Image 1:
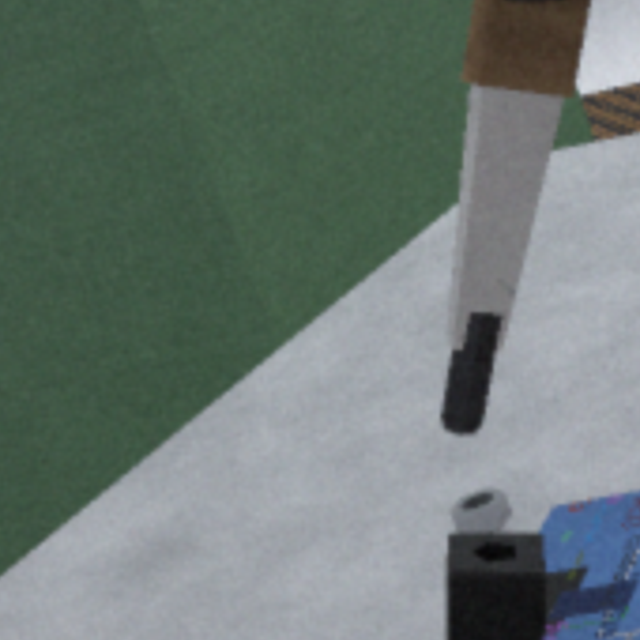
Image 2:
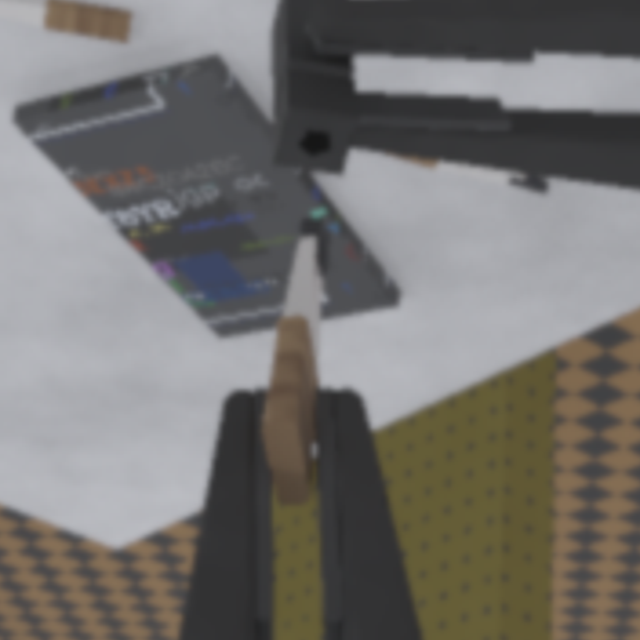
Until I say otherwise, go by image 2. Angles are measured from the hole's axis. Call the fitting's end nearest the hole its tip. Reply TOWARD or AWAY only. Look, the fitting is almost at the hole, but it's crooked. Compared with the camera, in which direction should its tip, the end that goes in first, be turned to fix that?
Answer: TOWARD
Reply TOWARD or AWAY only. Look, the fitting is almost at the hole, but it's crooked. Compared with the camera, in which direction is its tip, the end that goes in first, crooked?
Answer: AWAY
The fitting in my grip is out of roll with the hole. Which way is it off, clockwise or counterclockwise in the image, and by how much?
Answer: Counterclockwise, by 21.6°.
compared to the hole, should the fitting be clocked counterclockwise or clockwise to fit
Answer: clockwise
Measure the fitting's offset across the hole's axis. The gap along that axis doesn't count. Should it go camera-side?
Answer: Yes.
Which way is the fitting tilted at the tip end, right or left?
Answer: Right
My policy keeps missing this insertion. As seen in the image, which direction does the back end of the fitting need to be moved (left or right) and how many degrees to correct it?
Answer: Right, 4.1 degrees
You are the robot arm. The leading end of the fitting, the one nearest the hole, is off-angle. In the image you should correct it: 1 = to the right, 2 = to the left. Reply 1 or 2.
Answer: 2
